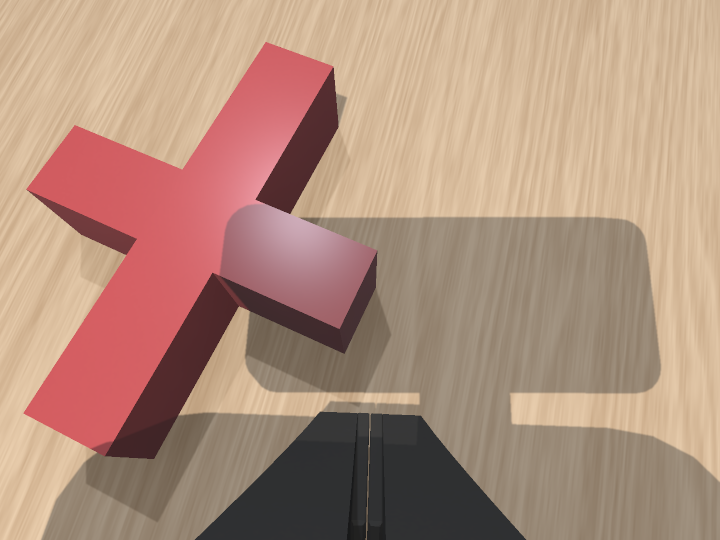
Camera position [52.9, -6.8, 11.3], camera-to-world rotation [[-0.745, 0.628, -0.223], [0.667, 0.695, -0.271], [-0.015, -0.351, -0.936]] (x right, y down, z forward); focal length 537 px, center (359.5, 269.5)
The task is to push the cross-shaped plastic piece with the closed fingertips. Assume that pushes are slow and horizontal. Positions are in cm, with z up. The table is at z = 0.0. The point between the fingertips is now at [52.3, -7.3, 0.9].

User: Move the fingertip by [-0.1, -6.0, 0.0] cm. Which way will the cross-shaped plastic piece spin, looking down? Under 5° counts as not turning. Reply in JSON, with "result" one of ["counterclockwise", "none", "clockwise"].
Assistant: {"result": "none"}

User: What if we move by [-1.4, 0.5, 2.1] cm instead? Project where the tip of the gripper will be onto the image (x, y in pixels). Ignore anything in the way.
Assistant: [459, 376]

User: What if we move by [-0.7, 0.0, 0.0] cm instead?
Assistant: [398, 399]

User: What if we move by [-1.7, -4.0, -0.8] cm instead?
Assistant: [307, 244]
